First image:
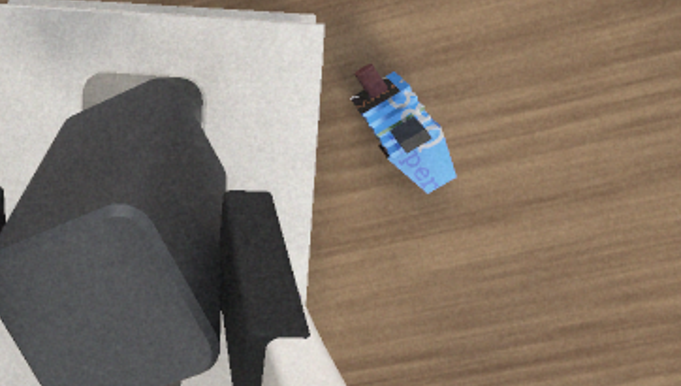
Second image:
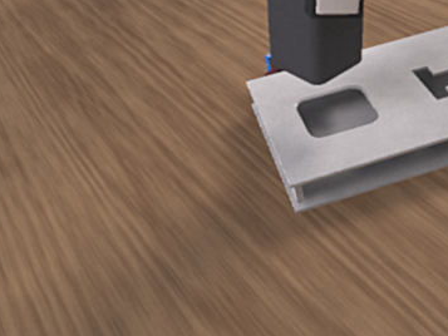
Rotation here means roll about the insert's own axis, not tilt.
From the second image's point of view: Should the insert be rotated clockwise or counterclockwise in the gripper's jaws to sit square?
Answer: clockwise
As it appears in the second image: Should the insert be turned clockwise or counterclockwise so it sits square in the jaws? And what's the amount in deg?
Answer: 30° clockwise
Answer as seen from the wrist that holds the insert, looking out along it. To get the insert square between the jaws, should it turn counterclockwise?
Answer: no
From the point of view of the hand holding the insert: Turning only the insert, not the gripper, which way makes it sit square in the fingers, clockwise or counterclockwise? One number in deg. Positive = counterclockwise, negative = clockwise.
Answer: -30
